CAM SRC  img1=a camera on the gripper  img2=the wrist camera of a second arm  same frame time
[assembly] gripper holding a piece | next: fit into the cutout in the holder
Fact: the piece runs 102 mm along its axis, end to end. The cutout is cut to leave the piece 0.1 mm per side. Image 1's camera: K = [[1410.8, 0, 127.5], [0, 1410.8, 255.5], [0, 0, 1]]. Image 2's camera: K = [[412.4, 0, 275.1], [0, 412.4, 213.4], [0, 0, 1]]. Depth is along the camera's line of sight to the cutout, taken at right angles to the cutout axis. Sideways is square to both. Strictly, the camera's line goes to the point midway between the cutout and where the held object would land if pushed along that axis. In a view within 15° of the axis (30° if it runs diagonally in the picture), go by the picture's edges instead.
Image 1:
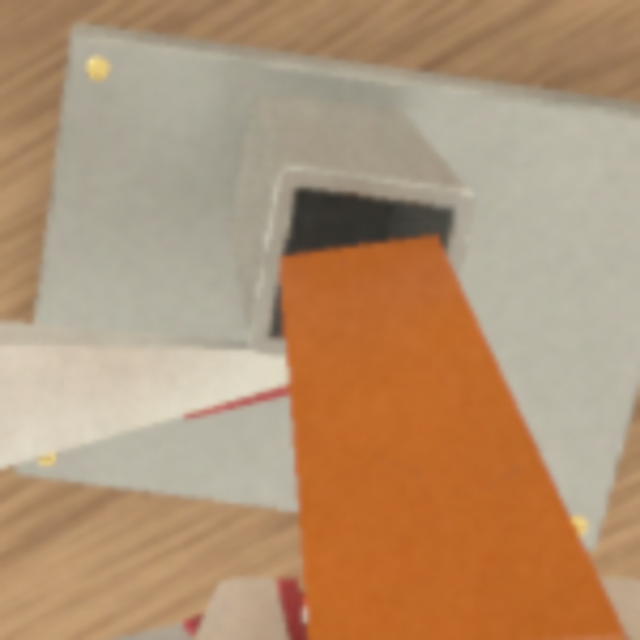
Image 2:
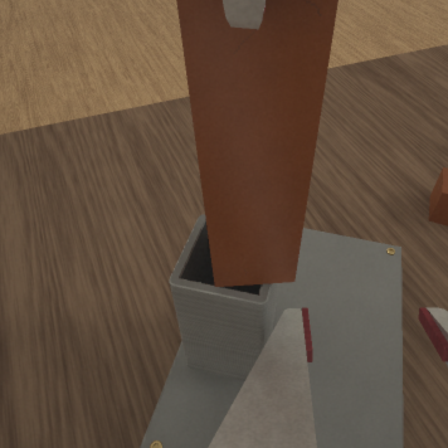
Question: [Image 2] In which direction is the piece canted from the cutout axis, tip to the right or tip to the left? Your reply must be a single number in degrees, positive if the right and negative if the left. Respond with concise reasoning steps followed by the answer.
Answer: Tip at x=252, y=251
50 mm back along its center line: x=253, y=110
If it were straight, that would be at x=258, y=101
The difference has a component of 5.2 px to the left
At about 4.88 px/mm, that's 5.2 / 4.88 = 1.1 mm
Its tail end leans asin(1.1 / 50) = 1° that way, so its tip points to the right
Answer: 1
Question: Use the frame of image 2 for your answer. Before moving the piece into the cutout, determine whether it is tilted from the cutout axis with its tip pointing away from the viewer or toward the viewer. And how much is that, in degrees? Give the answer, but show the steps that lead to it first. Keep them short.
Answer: Tip at x=252, y=251
50 mm back along its center line: x=253, y=110
If it were straight, that would be at x=258, y=101
The difference has a component of 8.3 px toward the viewer
At about 2.65 px/mm, that's 8.3 / 2.65 = 3.1 mm
Its tail end leans asin(3.1 / 50) = 4° that way, so its tip points away from the viewer
Answer: 4 deg away
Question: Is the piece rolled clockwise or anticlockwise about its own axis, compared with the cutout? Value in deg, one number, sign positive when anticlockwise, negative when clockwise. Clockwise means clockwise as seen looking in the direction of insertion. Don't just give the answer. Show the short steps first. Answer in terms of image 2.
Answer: Across its tip, its midline runs from x=214, y=253 to x=290, y=249
Matched to the cutout, that would run from x=216, y=244 to x=289, y=259
So it's rolled about 18° anticlockwise
Answer: 18
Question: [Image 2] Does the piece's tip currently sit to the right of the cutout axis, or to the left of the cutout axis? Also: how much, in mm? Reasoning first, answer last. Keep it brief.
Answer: Tip at x=252, y=251, cutout at x=230, y=254
Gap along the axis ≈ 1.1 mm
Pushed straight in, it lands at x=252, y=254
Its miss has a component of 22.4 px to the right
Scale that way ≈ 3.39 px/mm
Offset = 22.4 / 3.39 = 6.6 mm
Answer: 6.6 mm right
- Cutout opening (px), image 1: x=361, y=274
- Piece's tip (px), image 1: x=366, y=320
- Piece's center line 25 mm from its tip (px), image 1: x=383, y=386
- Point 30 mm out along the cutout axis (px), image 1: x=396, y=352
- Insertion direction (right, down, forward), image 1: [0.01, -0.30, 0.95]
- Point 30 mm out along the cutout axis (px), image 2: x=228, y=178
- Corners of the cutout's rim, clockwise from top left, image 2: x=205, y=220, x=275, y=234, x=258, y=294, x=180, y=277
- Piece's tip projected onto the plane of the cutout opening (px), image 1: x=365, y=317
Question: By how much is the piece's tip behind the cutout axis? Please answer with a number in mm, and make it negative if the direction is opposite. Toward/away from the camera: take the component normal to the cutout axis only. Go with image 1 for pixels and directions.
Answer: 6.3
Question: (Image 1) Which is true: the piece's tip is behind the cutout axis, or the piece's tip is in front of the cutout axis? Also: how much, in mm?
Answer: 6.3 mm behind
